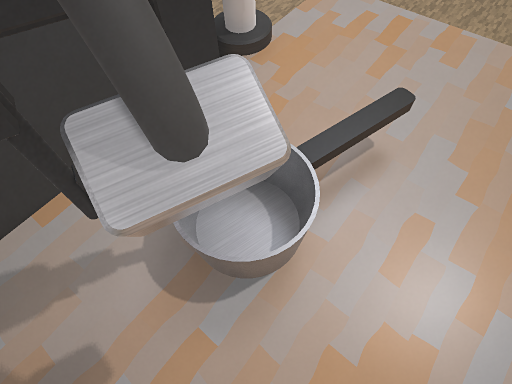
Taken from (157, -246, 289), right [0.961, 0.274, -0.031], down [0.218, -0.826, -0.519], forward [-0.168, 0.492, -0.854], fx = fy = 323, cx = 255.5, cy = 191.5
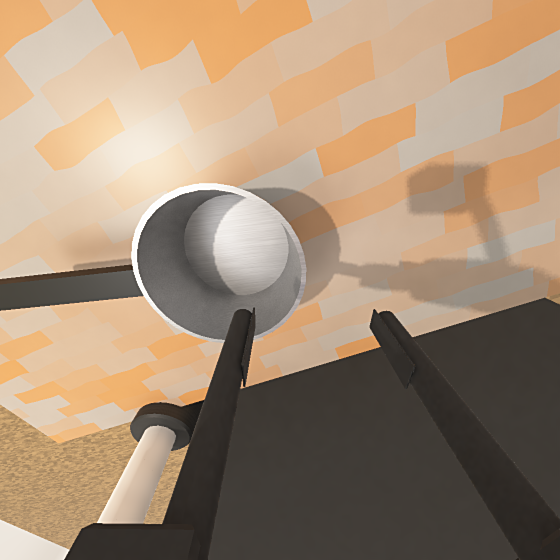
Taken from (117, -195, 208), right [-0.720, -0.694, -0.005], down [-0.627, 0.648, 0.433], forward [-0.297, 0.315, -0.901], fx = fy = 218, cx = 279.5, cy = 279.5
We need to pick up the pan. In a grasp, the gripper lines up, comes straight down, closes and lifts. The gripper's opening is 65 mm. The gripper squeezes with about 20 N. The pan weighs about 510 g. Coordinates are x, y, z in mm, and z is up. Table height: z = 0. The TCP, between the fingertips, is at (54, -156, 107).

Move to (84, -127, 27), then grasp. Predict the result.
A finger hits the pan on the way in.

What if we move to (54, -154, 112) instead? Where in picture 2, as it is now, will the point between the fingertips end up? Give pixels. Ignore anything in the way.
(312, 324)

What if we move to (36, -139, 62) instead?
(305, 309)
